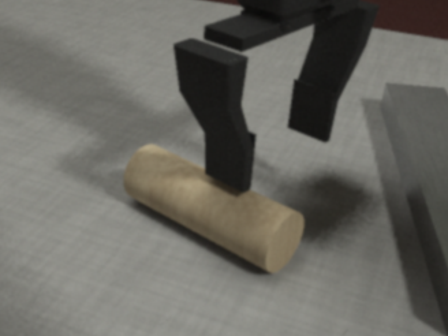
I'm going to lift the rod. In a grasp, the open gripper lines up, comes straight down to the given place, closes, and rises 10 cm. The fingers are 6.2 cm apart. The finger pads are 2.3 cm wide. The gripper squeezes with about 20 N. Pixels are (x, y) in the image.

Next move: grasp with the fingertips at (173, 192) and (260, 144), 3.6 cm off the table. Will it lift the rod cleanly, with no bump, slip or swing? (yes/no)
no
